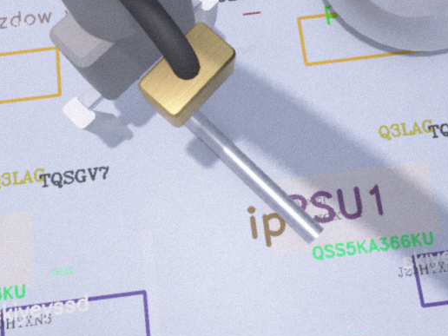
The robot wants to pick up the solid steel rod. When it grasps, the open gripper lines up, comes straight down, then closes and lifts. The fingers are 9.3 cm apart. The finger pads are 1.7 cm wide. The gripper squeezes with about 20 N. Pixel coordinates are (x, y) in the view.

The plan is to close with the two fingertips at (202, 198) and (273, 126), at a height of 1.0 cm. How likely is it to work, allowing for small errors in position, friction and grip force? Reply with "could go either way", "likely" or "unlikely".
likely
